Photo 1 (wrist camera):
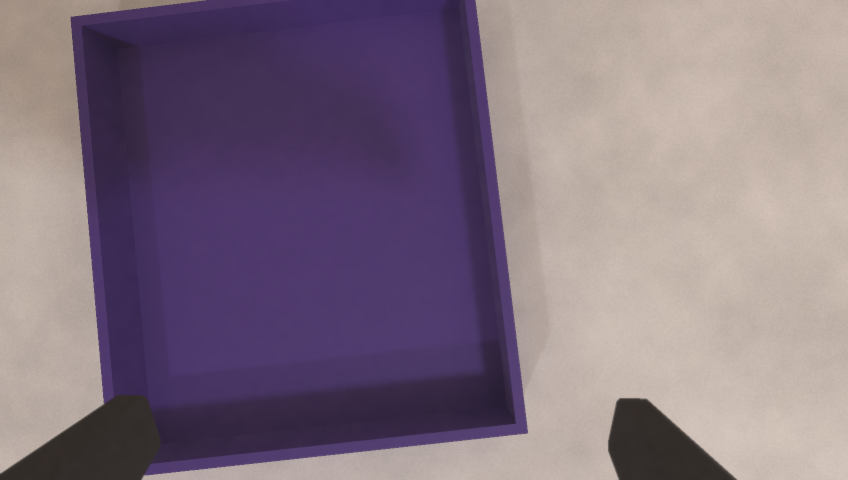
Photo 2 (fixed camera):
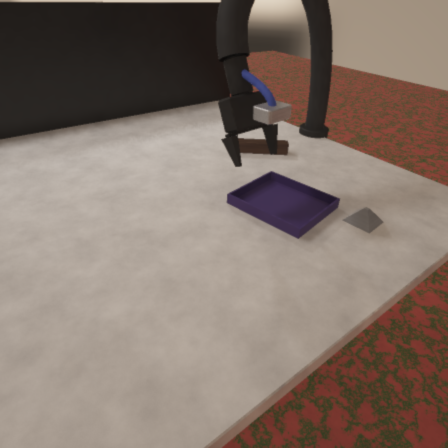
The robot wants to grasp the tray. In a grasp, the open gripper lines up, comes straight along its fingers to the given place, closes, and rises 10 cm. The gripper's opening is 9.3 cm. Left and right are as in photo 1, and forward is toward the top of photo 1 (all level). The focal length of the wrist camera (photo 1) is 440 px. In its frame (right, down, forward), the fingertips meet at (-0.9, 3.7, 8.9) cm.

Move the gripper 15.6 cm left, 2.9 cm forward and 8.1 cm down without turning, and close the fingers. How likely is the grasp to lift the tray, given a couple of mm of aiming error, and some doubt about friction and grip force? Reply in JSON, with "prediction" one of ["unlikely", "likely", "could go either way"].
{"prediction": "likely"}

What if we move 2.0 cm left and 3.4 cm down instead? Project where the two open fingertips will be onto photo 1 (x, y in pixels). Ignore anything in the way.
(160, 373) and (489, 375)

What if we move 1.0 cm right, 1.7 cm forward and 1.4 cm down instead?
(234, 323) and (629, 325)

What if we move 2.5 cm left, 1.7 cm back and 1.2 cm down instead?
(79, 474) and (483, 477)

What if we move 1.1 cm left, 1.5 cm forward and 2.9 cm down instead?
(180, 324) and (524, 326)

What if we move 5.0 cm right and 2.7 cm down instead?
(406, 382) and (763, 384)
